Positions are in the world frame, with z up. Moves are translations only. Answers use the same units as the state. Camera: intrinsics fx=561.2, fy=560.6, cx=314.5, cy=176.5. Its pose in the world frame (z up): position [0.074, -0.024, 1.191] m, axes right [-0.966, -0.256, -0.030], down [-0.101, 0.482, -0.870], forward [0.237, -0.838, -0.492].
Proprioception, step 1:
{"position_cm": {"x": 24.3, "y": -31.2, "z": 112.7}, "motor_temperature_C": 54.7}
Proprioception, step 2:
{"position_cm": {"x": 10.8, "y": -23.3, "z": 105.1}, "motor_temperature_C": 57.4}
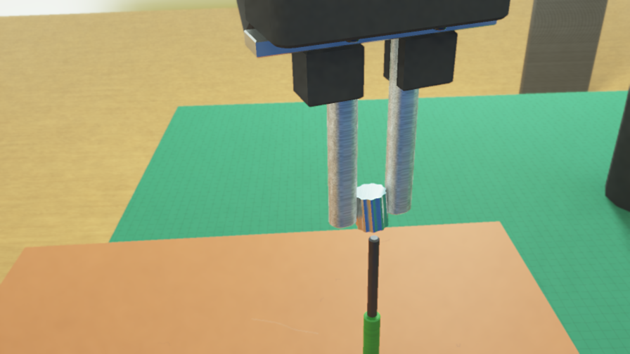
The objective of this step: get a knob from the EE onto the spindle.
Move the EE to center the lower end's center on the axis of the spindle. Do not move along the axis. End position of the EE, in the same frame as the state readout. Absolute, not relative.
{"x": 10.8, "y": -23.7, "z": 105.1}
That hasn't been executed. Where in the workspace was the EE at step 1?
{"x": 24.3, "y": -31.2, "z": 112.7}
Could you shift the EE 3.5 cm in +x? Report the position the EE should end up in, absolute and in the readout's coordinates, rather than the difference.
{"x": 14.3, "y": -23.3, "z": 105.1}
